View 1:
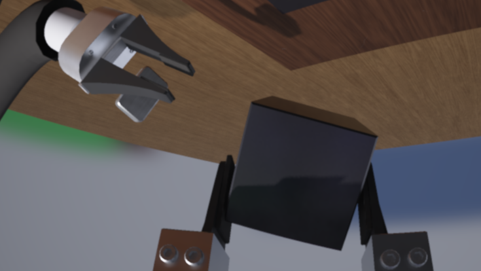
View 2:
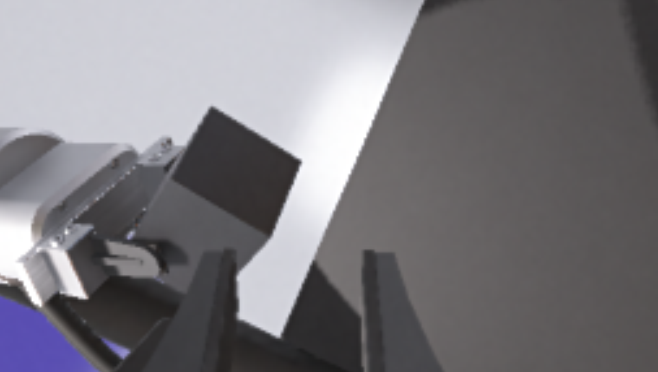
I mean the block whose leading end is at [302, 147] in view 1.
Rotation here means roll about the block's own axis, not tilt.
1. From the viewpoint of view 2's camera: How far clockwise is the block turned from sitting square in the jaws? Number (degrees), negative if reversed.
-15
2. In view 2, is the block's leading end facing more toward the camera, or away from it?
Toward
